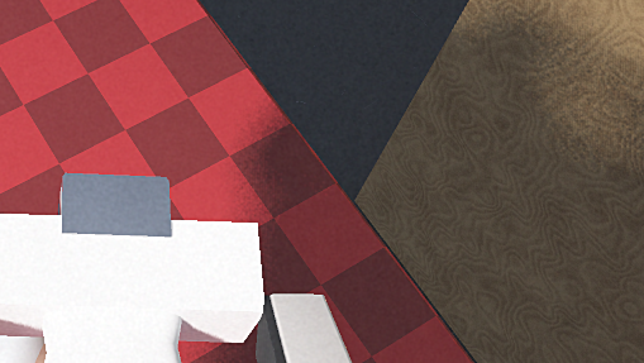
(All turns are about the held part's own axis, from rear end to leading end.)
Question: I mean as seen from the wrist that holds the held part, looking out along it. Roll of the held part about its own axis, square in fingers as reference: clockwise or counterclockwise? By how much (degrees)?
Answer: clockwise, 5°
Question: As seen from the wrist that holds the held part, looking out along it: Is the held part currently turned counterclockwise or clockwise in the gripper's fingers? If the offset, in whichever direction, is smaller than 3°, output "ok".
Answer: clockwise
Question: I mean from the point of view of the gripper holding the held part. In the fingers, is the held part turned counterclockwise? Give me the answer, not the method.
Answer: no
